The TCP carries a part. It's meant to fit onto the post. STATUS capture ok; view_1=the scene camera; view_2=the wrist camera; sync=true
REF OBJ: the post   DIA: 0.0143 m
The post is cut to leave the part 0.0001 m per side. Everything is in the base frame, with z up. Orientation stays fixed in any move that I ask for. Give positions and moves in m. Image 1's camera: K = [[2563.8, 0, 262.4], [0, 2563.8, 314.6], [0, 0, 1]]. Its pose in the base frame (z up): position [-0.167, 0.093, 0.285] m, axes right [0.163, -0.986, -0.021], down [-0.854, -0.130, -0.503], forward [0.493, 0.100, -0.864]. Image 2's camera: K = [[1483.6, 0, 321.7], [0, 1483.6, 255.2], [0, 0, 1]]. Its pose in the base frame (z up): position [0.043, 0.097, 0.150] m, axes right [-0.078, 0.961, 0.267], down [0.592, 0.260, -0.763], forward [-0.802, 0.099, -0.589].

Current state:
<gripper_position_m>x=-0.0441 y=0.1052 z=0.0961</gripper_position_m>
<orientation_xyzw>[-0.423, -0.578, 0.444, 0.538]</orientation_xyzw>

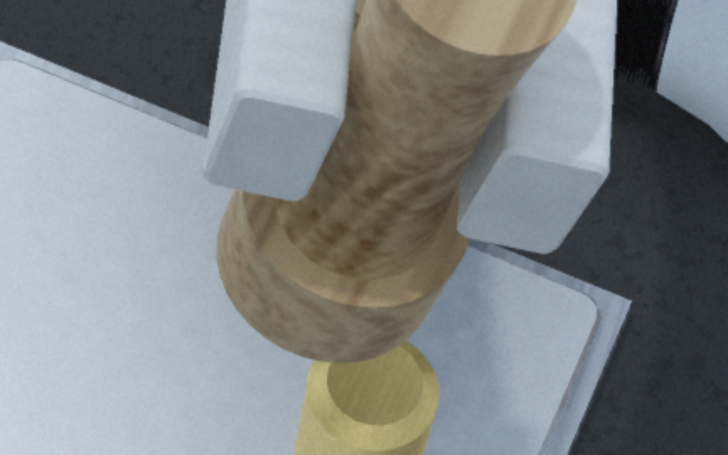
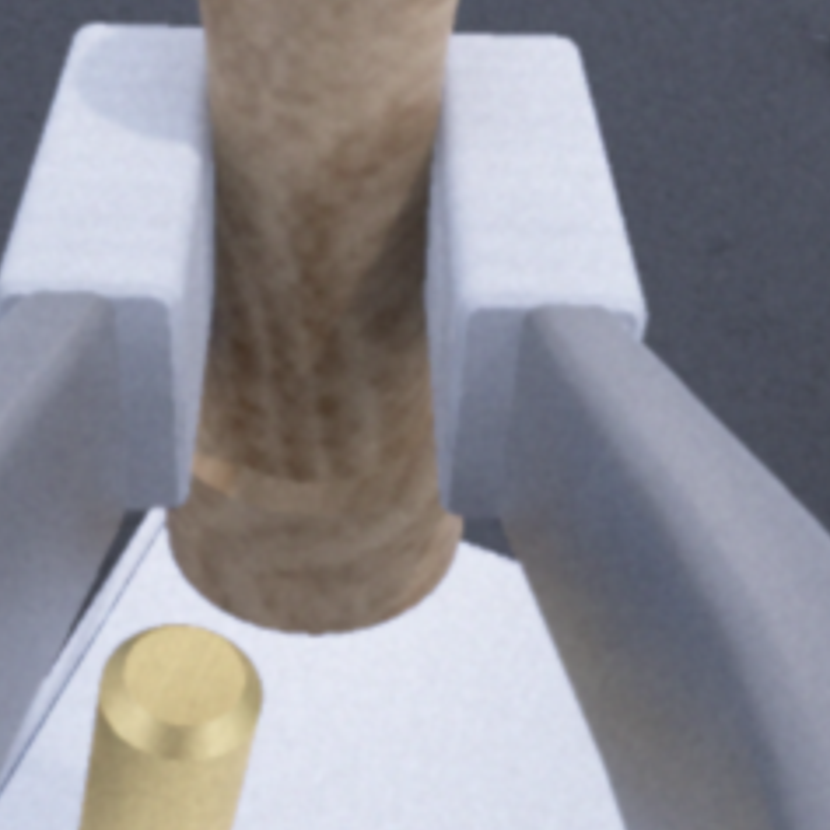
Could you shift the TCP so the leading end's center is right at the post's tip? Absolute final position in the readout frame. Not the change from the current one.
x=-0.0446 y=0.0999 z=0.0738
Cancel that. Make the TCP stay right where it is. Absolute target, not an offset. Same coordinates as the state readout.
x=-0.0441 y=0.1052 z=0.0961
